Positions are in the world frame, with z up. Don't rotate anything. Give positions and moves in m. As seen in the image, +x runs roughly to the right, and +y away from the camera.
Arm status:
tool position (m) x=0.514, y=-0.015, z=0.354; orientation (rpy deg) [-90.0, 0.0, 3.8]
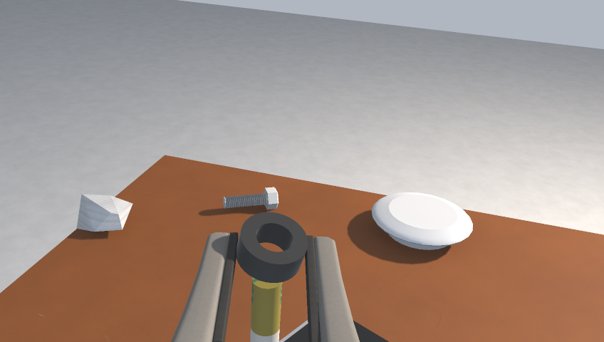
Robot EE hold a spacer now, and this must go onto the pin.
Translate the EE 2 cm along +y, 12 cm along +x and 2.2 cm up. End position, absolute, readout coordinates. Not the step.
x=0.634, y=0.005, z=0.376
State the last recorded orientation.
[-90.0, 0.0, 3.8]
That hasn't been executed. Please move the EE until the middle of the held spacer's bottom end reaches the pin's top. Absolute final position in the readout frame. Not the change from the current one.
x=0.514, y=-0.011, z=0.343
